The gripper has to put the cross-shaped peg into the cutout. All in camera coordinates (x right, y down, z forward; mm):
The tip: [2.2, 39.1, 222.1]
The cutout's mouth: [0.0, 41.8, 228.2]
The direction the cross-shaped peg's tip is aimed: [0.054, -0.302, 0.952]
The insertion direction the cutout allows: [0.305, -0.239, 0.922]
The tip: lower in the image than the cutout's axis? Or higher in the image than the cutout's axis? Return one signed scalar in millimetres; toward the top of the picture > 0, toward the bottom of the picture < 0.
+4.1
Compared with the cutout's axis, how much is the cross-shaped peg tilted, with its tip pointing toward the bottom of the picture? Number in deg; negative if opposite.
-3
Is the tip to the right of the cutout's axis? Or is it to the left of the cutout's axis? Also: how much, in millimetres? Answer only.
Right, 3.7 mm
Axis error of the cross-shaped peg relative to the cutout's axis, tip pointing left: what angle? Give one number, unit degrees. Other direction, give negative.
+15
